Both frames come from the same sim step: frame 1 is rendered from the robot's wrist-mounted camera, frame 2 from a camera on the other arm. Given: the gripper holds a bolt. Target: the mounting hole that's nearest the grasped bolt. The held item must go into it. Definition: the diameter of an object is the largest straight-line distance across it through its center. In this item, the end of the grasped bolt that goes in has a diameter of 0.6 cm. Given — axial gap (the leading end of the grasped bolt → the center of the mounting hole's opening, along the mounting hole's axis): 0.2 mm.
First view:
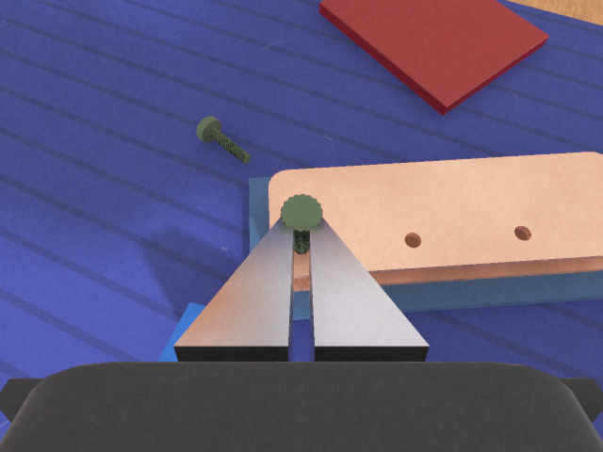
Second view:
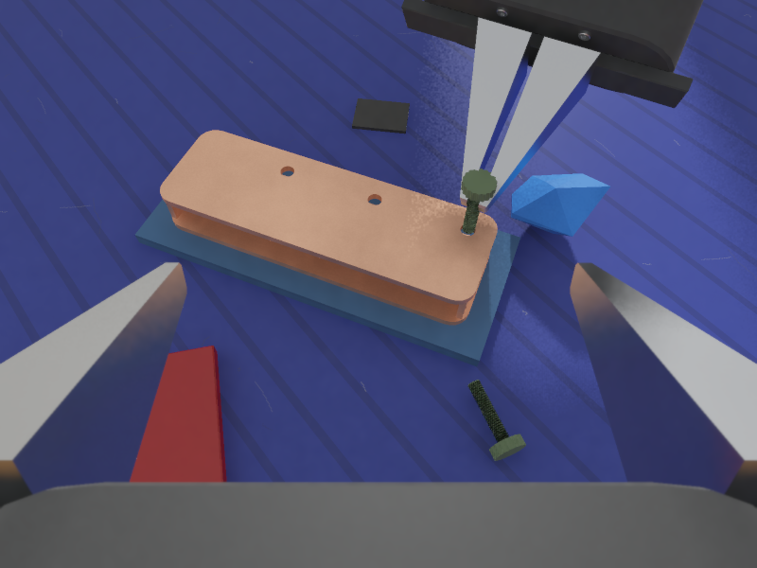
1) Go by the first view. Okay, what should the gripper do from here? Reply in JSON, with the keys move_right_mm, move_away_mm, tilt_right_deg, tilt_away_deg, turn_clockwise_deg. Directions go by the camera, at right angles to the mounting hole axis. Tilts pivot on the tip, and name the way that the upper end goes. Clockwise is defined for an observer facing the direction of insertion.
{"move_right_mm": 0.1, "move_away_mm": 0.4, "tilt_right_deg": 0, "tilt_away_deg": 0, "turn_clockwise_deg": 0}
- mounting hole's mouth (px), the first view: (301, 247)
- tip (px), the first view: (301, 248)
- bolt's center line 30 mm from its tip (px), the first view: (301, 215)
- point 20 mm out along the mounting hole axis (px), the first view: (301, 226)
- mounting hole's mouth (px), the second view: (467, 229)
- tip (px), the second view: (468, 229)
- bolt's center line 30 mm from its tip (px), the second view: (479, 185)
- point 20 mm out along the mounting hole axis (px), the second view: (474, 201)
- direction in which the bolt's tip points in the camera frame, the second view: [-0.01, 0.52, 0.85]
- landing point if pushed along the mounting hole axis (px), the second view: (468, 229)
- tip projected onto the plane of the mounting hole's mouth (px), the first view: (301, 248)
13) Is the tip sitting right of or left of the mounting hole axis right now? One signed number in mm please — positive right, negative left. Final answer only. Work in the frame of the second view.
0.2
